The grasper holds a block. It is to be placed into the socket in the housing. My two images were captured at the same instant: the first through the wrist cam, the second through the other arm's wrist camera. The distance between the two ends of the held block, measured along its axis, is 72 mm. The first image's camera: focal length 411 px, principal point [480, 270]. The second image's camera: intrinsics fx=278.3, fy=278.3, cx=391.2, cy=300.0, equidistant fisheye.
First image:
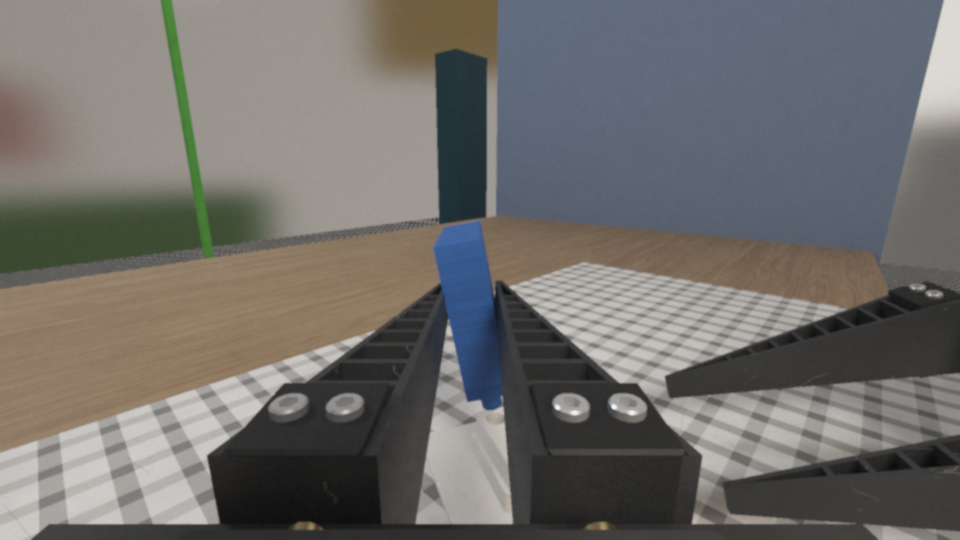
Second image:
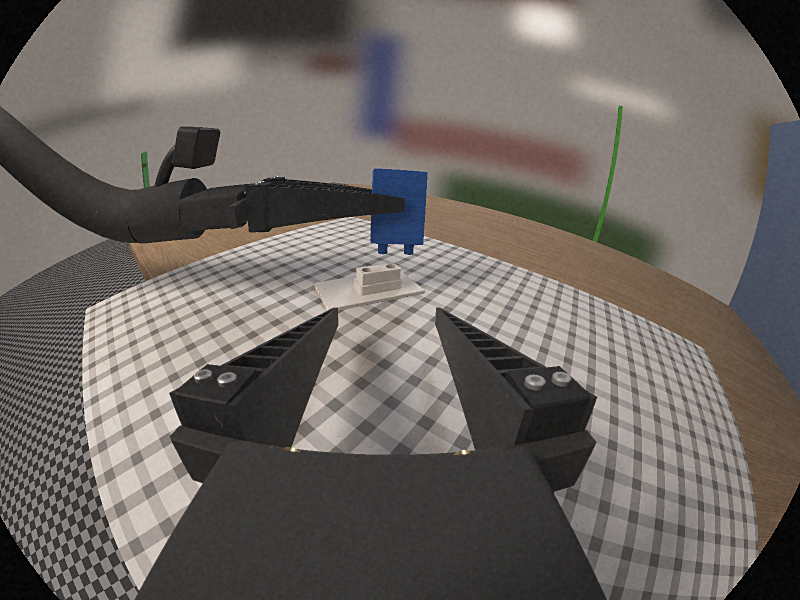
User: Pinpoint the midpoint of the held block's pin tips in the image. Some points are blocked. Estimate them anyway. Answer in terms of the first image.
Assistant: [491, 390]
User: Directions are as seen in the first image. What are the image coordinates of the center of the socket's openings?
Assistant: [506, 433]
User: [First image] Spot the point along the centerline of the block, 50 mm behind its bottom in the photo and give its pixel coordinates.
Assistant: [470, 284]
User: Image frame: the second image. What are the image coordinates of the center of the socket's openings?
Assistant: [379, 268]
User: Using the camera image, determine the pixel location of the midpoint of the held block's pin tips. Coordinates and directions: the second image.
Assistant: [395, 253]
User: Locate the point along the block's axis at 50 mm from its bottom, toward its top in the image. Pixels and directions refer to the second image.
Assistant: [398, 196]
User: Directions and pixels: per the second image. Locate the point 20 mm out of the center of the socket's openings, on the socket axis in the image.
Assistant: [380, 246]
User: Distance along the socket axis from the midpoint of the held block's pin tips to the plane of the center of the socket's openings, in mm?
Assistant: 11.6 mm
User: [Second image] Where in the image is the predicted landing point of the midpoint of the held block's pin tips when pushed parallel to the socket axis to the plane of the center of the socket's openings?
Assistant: [394, 265]
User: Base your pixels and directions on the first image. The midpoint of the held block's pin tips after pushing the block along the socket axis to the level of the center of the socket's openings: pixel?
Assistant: [491, 413]
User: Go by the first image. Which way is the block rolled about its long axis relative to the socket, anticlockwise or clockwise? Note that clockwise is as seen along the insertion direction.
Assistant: Clockwise
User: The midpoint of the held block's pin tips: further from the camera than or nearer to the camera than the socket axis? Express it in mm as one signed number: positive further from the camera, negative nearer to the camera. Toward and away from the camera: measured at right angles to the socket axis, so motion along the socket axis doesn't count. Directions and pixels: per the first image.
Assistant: +14.0
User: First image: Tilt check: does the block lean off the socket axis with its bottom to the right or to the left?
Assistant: Right
